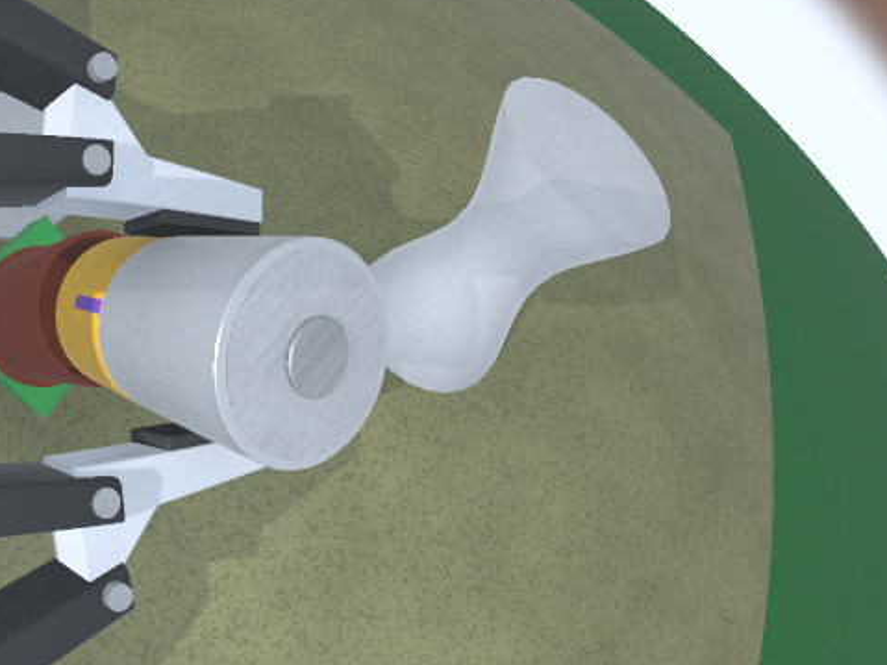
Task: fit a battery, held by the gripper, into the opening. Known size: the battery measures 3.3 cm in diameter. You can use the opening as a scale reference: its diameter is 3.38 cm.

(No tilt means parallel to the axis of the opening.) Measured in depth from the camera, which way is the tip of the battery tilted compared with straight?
Away from the camera
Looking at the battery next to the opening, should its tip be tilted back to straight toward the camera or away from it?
Its tip should be tilted back toward the camera.
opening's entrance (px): [105, 308]
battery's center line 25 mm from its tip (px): [181, 325]
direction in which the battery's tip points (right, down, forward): [-0.73, -0.13, 0.67]
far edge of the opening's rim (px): [163, 302]
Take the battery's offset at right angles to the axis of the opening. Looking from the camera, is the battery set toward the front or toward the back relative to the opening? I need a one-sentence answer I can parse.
It is set toward the back.
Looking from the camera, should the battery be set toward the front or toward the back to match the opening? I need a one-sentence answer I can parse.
It should be set toward the front.
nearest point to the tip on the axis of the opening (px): [121, 306]
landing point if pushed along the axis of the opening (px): [108, 314]
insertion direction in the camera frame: [-0.79, 0.02, 0.61]
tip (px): [124, 312]
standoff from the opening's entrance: 7.7 mm
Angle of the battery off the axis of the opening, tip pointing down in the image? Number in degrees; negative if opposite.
-8
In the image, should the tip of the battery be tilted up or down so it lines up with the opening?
down
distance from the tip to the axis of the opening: 1.6 mm
